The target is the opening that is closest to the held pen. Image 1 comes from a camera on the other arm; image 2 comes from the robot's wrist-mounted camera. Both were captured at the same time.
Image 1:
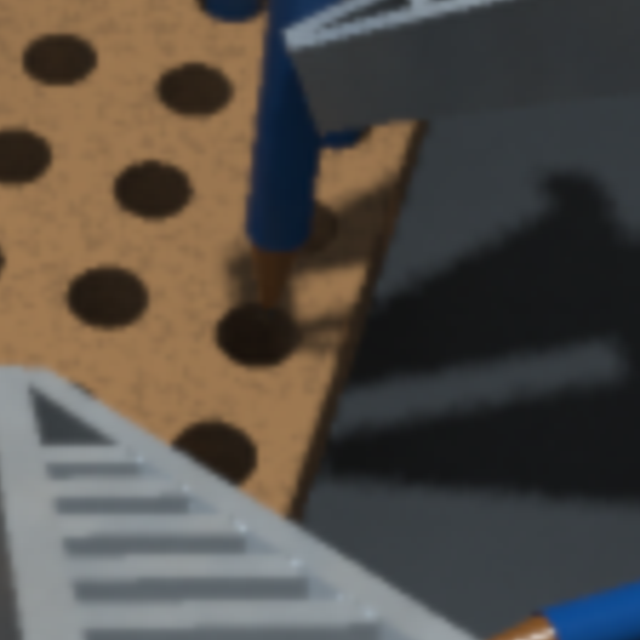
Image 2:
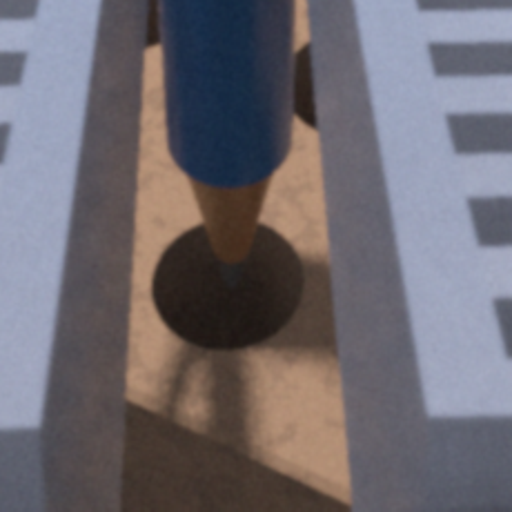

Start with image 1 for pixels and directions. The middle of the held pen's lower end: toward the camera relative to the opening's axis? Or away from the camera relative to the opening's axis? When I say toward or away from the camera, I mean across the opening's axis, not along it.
away
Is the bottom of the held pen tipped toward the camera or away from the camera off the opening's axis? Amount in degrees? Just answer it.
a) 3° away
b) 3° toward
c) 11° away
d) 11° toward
b
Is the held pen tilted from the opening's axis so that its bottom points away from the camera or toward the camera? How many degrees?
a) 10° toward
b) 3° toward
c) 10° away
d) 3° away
b
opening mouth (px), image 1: (256, 335)
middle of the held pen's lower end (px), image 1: (265, 323)
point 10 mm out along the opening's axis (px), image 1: (262, 297)
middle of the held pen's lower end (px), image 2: (232, 282)
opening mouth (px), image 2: (227, 282)
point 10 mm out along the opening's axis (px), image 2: (219, 221)
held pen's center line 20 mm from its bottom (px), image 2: (229, 153)
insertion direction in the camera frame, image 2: [0.05, 0.72, 0.69]
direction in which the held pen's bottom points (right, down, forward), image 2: [-0.01, 0.72, 0.69]
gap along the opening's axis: 2.1 mm
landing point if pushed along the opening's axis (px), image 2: (233, 294)
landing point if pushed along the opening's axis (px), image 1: (264, 331)
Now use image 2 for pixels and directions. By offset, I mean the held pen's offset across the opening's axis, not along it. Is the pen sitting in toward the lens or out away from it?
in
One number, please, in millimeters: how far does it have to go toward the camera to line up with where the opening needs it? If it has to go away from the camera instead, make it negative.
-1.5 mm
